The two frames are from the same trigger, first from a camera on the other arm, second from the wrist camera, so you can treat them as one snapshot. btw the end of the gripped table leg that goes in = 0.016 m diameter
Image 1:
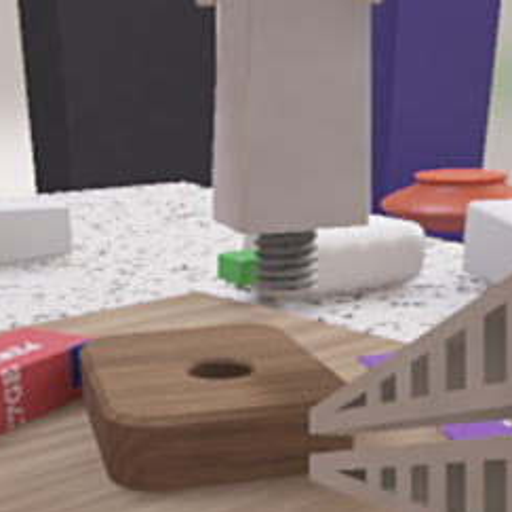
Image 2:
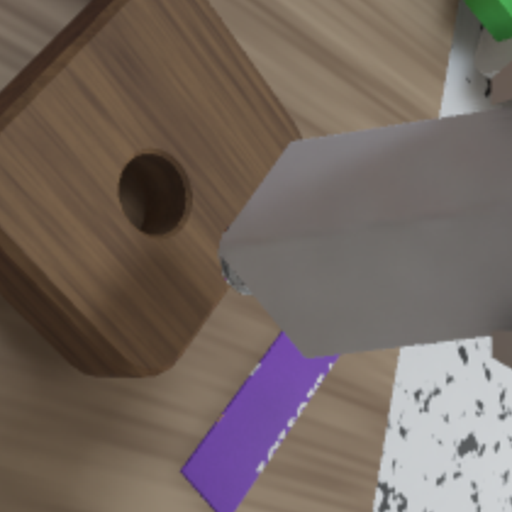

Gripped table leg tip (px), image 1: (285, 289)
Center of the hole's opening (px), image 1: (219, 368)
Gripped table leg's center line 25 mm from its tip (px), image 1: (287, 180)
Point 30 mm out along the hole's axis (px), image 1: (218, 249)
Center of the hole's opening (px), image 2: (155, 193)
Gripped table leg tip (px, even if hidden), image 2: (246, 257)
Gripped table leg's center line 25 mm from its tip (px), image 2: (338, 244)
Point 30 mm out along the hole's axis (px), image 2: (250, 172)
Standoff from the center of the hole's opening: 20.4 mm
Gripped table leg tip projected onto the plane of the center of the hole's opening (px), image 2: (183, 265)
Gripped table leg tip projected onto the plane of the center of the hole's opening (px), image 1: (283, 369)
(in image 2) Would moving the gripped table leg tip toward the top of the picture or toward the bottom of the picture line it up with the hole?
Up
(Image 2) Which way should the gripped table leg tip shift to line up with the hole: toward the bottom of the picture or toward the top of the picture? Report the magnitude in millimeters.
16.0 mm up
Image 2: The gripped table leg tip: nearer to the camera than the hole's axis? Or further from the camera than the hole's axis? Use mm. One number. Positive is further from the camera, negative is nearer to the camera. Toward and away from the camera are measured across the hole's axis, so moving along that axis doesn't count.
+3.7
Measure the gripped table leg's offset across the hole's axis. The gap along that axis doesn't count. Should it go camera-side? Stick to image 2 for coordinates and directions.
Yes.
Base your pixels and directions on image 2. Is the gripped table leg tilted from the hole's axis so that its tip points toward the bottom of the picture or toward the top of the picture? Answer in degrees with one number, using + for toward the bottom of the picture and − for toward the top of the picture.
0
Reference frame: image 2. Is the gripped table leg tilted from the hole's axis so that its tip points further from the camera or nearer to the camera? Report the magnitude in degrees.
1° nearer
